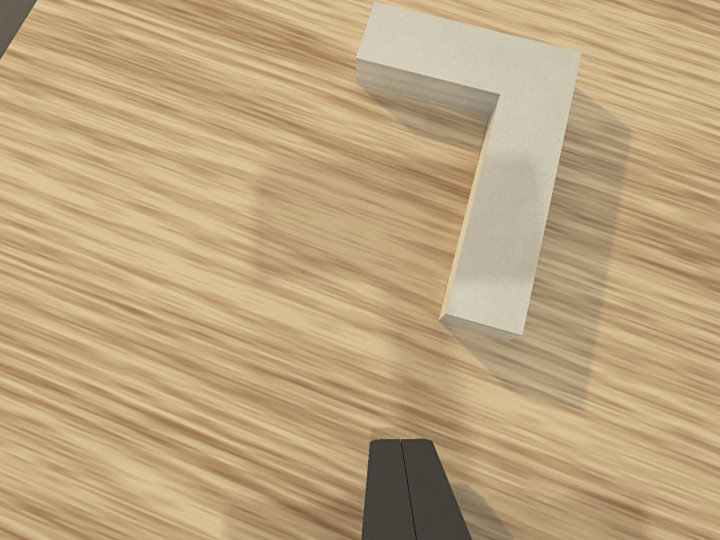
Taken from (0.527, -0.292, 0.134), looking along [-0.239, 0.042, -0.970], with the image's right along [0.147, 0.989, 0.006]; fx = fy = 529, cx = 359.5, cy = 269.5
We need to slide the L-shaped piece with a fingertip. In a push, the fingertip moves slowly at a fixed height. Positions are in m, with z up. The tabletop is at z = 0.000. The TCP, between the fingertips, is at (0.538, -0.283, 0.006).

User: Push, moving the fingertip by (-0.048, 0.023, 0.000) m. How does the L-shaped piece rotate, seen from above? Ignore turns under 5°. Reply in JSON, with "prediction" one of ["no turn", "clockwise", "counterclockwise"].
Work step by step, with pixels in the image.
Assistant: The push goes from (400, 446) to (459, 235).
In the image, it goes mostly up.
The center of mass is at (484, 141).
The push's line passes through the center of mass.
Pushing up, through the center of mass, slides it with almost no turn.
Answer: {"prediction": "no turn"}

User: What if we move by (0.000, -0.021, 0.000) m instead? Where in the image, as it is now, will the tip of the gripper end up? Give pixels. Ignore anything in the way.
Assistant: (310, 462)

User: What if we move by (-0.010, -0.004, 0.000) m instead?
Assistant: (378, 403)
